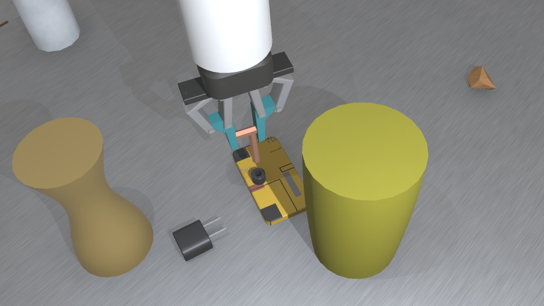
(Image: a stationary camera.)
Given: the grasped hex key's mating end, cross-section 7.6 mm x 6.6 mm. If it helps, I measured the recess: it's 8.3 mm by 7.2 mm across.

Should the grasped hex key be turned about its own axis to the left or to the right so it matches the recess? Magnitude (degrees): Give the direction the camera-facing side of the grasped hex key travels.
Hard to tell from this view: somewhere between 21 degrees left and 17 degrees right. I'd look again from closer, or from another side.
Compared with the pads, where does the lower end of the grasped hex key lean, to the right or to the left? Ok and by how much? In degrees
0 degrees
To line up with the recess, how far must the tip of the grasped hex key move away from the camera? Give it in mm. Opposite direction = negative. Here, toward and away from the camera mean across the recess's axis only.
4.4
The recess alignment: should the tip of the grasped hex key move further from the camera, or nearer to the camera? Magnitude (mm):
Further, 4.4 mm
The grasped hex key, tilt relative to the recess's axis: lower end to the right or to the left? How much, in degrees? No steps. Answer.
0 degrees
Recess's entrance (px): x=258, y=173
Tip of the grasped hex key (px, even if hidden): x=256, y=160
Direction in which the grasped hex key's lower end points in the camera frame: [0.07, 0.61, 0.79]
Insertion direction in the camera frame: [0.07, 0.61, 0.79]
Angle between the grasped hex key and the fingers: 0 degrees
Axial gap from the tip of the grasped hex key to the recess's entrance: 26.8 mm
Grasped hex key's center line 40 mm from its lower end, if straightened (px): x=252, y=133
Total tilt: 0 degrees
